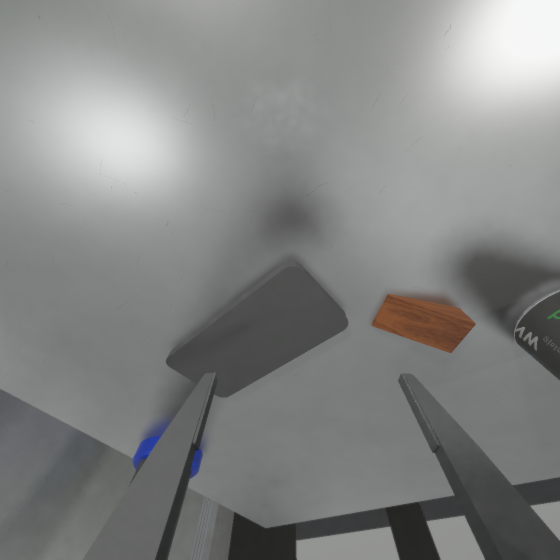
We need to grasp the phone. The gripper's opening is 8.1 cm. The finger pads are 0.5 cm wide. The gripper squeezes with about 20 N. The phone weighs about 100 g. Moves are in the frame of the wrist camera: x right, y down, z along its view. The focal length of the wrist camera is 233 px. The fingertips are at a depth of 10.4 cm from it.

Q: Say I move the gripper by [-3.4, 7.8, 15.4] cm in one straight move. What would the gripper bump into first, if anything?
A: The phone

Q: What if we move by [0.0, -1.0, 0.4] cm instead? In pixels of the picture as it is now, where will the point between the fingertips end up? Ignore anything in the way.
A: [306, 351]

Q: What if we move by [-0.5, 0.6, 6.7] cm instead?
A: [290, 346]
